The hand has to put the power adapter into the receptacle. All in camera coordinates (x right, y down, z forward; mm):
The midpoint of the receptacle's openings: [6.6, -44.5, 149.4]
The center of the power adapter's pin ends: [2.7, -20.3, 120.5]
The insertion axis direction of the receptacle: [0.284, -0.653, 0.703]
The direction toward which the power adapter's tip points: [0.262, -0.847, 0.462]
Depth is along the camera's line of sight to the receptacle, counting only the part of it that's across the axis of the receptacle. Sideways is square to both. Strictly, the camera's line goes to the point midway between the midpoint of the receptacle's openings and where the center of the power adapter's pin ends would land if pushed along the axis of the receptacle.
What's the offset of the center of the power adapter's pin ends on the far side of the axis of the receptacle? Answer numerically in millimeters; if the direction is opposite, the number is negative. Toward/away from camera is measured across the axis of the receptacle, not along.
-4.6

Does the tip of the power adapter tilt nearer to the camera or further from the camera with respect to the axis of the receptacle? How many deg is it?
Nearer, 16°

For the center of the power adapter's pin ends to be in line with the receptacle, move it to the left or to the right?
Left
